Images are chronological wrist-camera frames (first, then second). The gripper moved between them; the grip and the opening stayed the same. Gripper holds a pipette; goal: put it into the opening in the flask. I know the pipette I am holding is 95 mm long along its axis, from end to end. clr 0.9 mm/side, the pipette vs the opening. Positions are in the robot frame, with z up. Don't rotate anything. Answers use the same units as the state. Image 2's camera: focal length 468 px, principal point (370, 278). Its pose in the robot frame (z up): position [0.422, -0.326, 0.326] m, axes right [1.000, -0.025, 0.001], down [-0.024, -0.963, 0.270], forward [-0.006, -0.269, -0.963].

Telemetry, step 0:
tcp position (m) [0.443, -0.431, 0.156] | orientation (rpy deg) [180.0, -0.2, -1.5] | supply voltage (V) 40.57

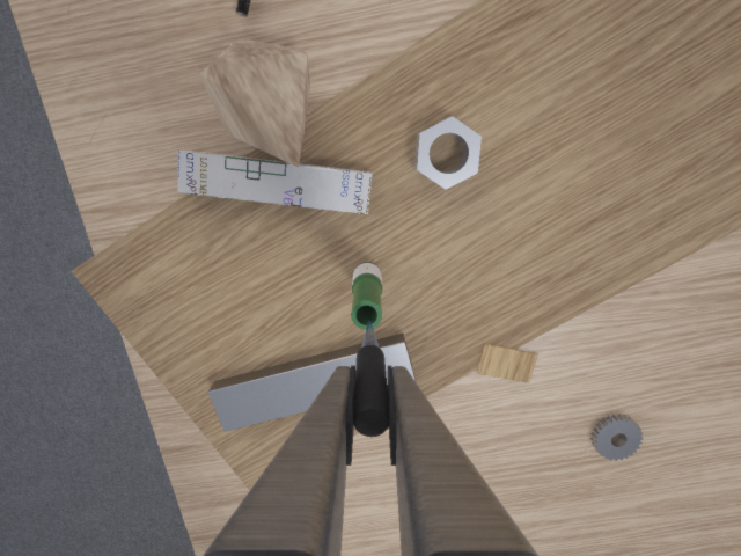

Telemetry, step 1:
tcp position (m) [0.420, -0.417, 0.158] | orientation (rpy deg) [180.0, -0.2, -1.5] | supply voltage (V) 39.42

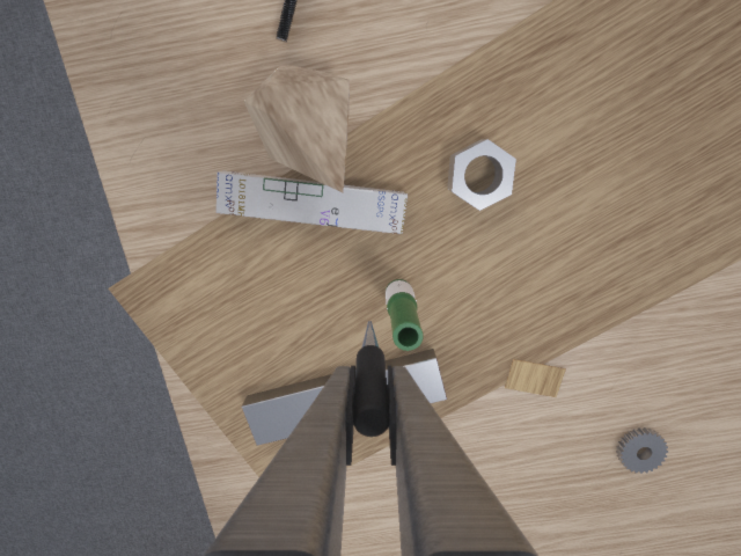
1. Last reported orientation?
[180.0, -0.2, -1.5]
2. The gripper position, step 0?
[0.443, -0.431, 0.156]
